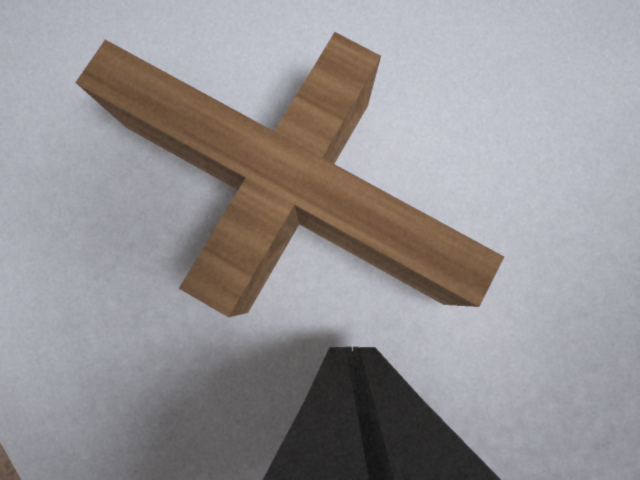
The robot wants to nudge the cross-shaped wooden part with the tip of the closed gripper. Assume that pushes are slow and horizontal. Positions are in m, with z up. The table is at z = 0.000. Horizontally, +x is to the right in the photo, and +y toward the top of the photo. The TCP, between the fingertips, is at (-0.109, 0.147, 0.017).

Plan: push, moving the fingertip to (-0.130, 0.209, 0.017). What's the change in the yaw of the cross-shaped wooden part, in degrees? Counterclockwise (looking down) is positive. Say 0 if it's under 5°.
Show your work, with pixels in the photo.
The push goes from (351, 371) to (281, 168).
In the photo, it goes mostly up.
The center of mass is at (288, 182).
The push's line passes through the center of mass.
Pushing up, through the center of mass, slides it with almost no turn.
Answer: 0

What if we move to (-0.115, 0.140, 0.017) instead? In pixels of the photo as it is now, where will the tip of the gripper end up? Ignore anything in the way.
(329, 393)
